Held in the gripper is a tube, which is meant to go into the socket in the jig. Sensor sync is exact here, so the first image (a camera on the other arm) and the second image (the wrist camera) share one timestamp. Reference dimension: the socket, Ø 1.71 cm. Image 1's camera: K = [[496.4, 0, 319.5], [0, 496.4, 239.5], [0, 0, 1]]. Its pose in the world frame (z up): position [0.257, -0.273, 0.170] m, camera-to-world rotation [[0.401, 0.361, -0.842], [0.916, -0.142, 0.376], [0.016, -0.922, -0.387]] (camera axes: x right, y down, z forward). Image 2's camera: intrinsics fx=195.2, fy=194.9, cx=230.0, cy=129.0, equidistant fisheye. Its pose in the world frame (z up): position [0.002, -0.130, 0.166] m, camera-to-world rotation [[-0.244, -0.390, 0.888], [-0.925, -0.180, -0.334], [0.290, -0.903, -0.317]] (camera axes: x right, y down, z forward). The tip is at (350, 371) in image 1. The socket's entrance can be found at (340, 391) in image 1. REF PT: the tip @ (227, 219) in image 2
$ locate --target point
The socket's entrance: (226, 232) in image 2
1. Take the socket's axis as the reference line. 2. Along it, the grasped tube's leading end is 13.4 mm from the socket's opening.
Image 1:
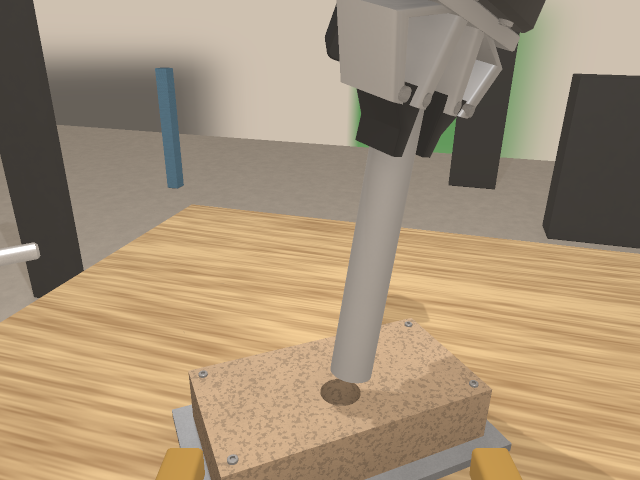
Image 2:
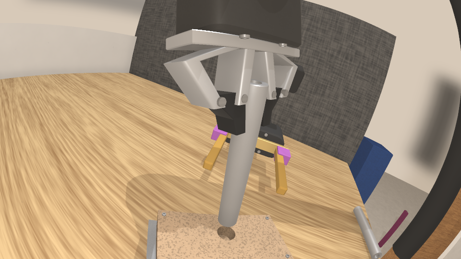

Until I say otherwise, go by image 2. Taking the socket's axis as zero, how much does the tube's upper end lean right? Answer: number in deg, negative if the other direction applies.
-7

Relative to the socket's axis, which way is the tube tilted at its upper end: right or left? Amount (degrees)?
7 degrees left

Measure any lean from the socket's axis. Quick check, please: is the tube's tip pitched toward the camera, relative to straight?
No

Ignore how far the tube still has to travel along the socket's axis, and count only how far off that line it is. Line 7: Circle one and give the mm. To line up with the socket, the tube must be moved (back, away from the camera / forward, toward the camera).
Forward, toward the camera, 3.4 mm

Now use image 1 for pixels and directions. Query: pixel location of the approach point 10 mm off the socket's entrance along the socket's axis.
(341, 372)

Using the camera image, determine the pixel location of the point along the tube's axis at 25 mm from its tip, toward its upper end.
(361, 315)

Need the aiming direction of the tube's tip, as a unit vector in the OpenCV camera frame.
[-0.15, 0.96, 0.25]

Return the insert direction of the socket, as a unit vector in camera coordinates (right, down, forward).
[-0.02, 0.92, 0.39]

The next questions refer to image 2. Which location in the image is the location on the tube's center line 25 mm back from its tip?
(231, 200)

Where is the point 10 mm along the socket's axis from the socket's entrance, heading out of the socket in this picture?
(229, 226)

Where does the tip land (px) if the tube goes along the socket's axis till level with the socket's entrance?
(223, 228)

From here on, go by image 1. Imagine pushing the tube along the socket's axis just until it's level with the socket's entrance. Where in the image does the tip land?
(349, 398)

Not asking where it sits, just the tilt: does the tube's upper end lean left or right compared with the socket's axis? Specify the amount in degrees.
7 degrees right

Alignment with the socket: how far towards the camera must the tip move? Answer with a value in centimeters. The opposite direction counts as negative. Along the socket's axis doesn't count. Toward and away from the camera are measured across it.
-0.36

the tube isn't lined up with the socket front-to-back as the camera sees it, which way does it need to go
back, away from the camera
